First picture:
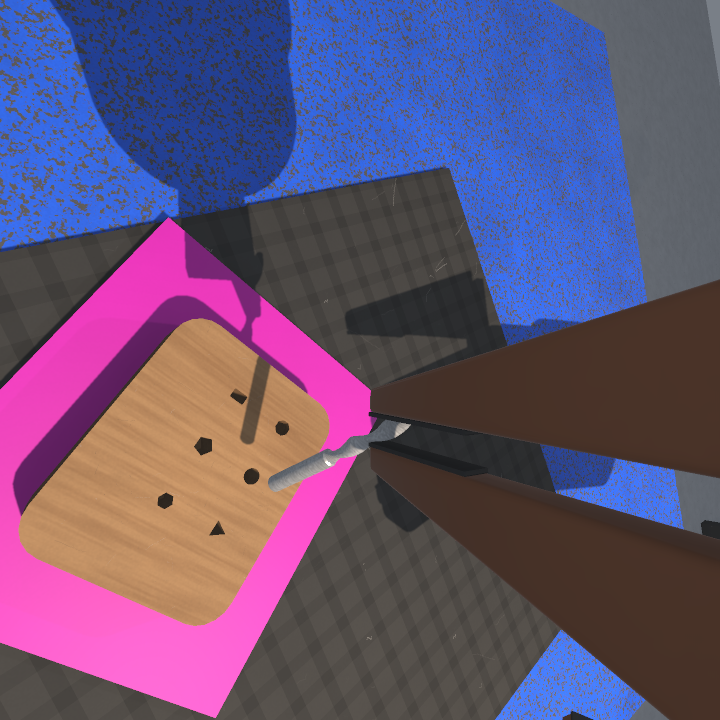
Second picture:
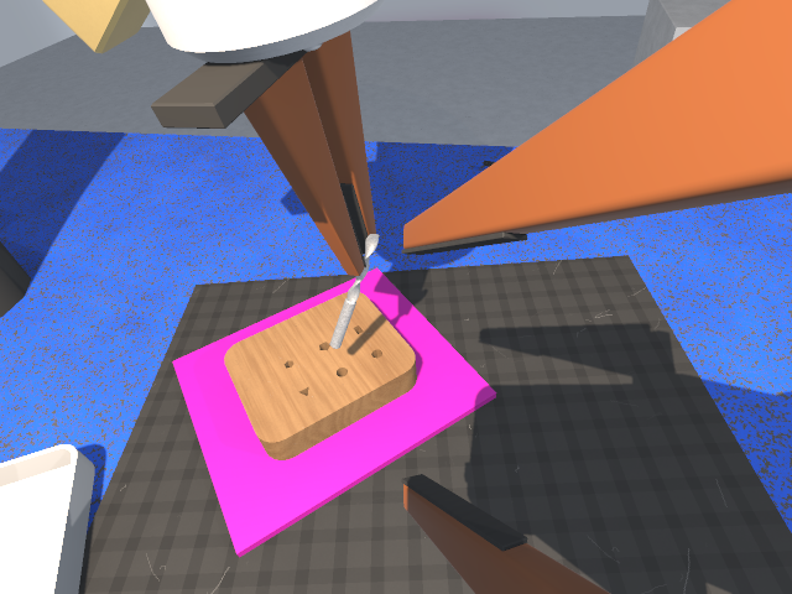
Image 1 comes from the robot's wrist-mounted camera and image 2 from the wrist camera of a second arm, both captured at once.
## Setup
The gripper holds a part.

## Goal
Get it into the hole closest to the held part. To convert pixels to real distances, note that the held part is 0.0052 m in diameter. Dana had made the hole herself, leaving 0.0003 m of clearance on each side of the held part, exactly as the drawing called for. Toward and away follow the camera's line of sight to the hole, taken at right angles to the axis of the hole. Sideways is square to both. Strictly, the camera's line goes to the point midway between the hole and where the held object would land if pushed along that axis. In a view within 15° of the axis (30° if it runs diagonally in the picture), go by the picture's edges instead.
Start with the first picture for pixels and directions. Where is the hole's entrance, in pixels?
x=251, y=476

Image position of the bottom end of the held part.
x=273, y=484

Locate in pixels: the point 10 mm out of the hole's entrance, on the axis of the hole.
x=261, y=479

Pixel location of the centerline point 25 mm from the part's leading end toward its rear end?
x=326, y=458

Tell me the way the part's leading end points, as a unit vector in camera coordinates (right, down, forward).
[-0.72, 0.44, 0.54]

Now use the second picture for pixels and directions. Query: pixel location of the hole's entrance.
x=342, y=372

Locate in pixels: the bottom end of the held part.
x=334, y=346

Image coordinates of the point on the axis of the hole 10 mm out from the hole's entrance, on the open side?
x=338, y=359

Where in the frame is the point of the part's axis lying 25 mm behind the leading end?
x=350, y=303

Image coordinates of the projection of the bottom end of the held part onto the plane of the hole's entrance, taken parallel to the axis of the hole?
x=341, y=372

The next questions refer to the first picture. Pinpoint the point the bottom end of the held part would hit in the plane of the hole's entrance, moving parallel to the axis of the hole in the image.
x=251, y=476

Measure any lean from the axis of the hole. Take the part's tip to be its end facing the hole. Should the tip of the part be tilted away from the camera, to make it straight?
Yes

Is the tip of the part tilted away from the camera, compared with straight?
No

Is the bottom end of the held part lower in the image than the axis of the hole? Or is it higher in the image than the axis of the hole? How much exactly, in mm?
0 mm

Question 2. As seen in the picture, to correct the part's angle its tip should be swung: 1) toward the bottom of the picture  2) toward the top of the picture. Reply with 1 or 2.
2

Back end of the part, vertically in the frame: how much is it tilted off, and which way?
27°, up

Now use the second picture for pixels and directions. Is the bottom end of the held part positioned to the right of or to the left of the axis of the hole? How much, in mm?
0 mm

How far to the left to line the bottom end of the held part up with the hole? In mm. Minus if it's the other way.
0

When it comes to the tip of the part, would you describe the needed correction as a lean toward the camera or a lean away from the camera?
Away
